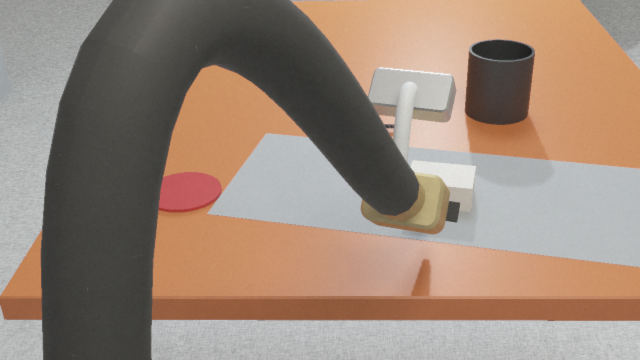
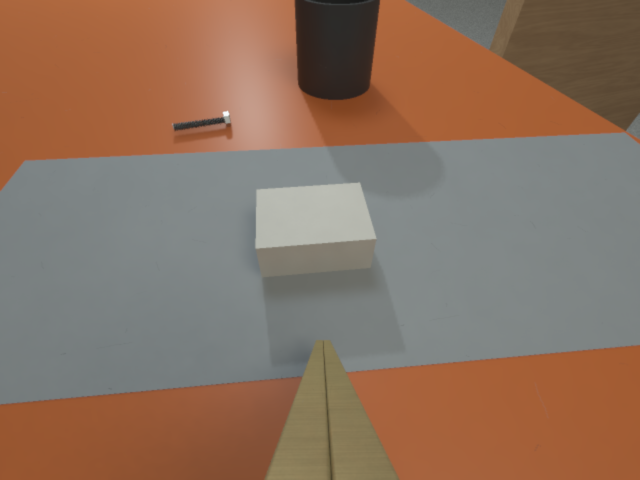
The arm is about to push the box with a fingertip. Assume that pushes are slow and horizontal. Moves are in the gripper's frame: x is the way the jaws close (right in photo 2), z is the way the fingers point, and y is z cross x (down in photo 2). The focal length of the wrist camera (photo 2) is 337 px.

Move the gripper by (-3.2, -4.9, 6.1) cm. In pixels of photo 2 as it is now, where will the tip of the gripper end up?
(271, 232)

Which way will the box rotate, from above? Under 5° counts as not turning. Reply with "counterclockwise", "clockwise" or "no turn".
clockwise

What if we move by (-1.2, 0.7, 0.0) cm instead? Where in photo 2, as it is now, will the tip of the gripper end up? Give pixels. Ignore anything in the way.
(299, 359)
